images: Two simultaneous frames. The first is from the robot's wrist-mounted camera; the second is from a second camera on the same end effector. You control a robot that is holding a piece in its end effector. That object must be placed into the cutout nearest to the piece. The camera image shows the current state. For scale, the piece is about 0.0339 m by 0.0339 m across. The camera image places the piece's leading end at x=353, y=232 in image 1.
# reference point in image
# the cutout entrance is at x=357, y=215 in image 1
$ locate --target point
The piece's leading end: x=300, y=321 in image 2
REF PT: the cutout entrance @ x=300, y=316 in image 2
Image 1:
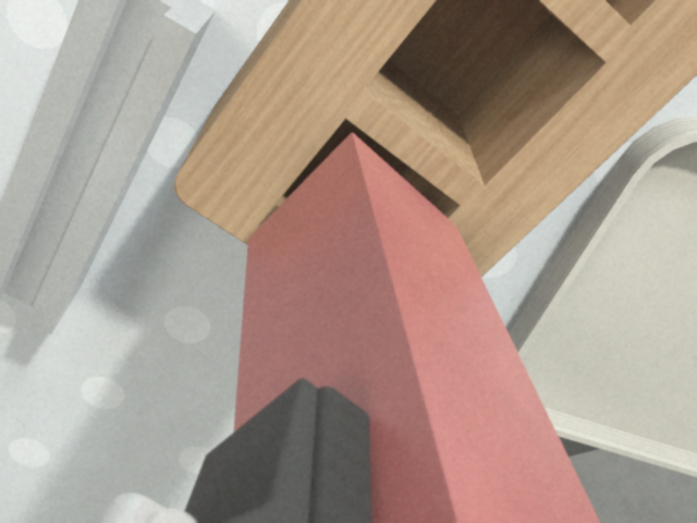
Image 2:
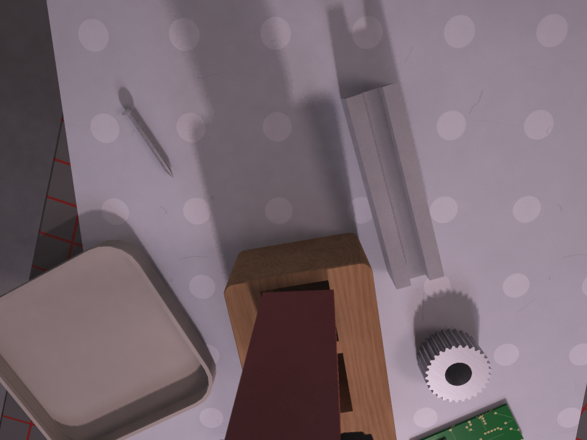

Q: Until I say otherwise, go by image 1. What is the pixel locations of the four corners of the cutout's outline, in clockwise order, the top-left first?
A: x=345, y=117, x=460, y=205, x=368, y=299, x=257, y=225
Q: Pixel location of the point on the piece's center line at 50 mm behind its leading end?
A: x=382, y=374
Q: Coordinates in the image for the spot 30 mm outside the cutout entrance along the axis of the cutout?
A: x=358, y=285
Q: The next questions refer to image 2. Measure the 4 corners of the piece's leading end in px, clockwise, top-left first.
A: x=262, y=292, x=333, y=289, x=337, y=349, x=269, y=351
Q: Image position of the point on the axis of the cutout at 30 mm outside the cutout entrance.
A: x=300, y=349
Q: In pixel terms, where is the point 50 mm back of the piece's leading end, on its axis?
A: x=294, y=396
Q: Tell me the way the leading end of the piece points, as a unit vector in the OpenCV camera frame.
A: [0.06, -0.35, 0.94]
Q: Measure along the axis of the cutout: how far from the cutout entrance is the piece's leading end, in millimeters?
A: 7.1 mm
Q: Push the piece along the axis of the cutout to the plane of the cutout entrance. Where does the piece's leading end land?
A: x=300, y=314
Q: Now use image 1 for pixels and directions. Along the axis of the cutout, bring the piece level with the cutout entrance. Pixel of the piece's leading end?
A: x=353, y=217
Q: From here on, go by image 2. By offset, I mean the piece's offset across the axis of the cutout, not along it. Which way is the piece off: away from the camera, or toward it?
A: toward
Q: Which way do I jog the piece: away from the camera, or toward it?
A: away
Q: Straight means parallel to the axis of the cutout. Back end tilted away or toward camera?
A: away
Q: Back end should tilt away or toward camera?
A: toward
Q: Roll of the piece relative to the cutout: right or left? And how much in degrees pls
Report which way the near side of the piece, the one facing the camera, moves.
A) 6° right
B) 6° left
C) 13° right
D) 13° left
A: A
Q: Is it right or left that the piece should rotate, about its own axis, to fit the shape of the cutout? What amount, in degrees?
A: left, 6°
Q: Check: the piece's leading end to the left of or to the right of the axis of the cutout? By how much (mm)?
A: right, 0.3 mm
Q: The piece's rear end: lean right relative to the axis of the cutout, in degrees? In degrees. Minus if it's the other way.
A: -3
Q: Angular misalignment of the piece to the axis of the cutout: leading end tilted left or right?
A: right
